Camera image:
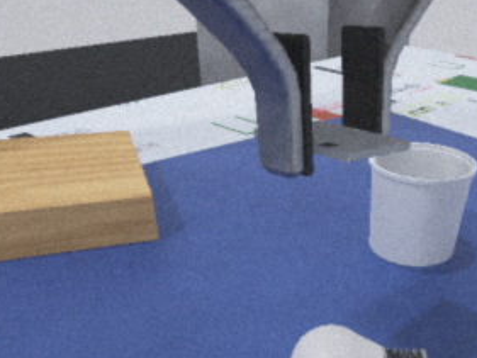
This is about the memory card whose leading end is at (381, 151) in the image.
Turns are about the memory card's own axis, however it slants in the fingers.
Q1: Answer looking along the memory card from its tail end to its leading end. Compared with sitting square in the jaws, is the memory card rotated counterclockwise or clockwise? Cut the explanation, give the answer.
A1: Counterclockwise
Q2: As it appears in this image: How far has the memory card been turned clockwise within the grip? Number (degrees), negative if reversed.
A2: 4
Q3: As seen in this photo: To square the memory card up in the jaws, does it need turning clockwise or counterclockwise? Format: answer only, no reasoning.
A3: Counterclockwise
